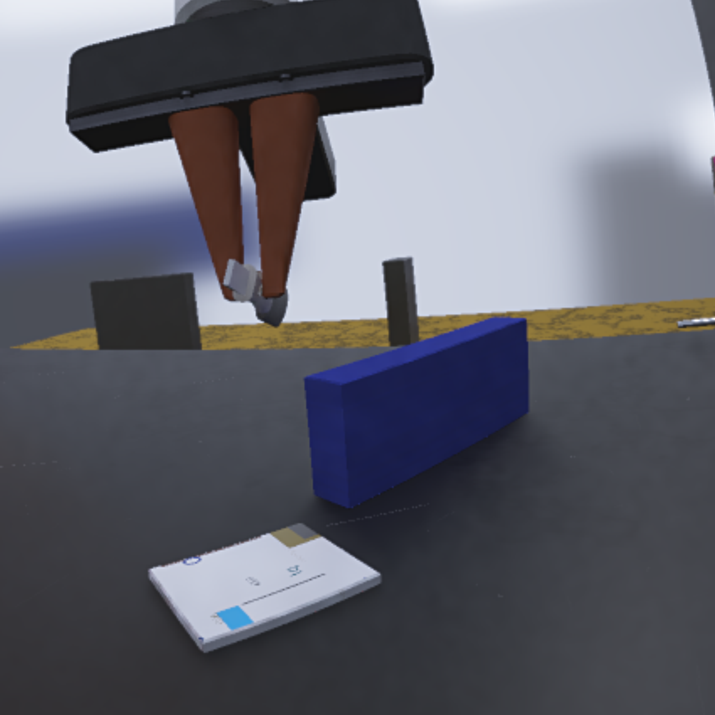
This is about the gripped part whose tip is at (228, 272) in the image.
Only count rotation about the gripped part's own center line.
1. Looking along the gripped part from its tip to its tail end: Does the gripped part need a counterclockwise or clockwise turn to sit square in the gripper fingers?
Counterclockwise

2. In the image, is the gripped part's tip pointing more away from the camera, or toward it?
Toward

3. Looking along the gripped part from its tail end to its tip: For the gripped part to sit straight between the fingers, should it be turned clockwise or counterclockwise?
Clockwise
